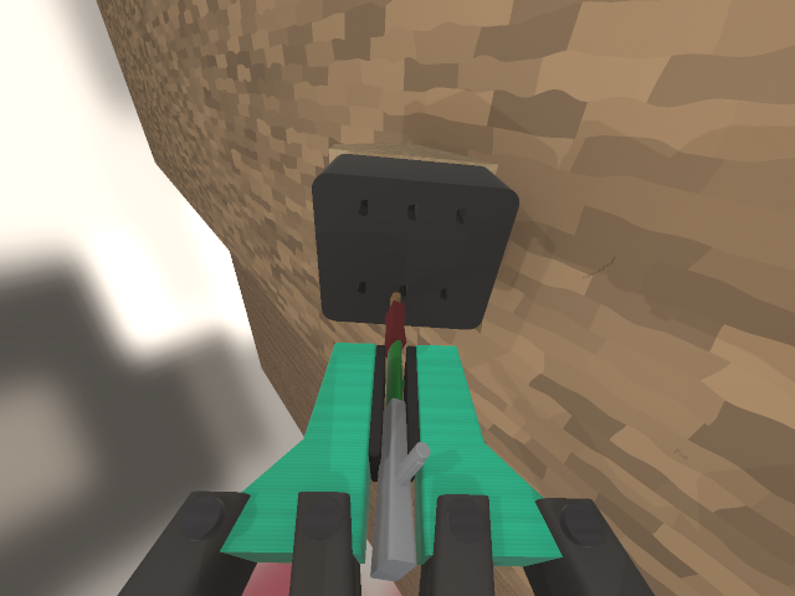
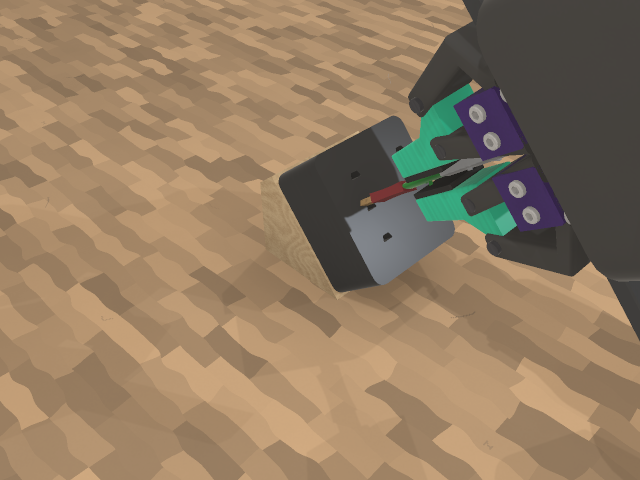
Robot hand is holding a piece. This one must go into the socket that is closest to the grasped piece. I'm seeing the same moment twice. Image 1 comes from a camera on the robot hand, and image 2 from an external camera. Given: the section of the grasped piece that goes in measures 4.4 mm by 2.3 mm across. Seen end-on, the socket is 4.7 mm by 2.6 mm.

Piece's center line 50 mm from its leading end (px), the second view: [460, 165]
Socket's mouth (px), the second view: [371, 206]
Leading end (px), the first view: [394, 297]
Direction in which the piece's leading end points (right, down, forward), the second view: [-0.56, 0.19, 0.80]
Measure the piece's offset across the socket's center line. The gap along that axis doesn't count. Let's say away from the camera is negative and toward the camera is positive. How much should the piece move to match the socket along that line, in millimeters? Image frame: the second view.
-2.9 mm
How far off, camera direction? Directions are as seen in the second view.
2.9 mm too close to the camera.
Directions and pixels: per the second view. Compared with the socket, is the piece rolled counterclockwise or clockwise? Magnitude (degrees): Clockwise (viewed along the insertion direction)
Clockwise, 19.4 deg
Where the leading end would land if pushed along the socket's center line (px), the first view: [394, 296]
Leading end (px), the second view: [364, 202]
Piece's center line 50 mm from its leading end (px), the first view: [393, 441]
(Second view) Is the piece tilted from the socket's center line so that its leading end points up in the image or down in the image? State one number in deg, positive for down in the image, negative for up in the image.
0.5
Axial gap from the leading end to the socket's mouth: 0.0003 m
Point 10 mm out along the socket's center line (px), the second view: [386, 200]
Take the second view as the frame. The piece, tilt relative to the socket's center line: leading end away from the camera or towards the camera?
Towards
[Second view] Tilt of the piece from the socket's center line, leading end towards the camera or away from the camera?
Towards
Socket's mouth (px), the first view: [403, 290]
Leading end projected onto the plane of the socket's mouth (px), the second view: [363, 202]
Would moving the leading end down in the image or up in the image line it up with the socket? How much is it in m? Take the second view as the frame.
Down, 0.0021 m
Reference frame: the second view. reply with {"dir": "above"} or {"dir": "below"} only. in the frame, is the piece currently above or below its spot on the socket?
{"dir": "above"}
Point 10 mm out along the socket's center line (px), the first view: [403, 309]
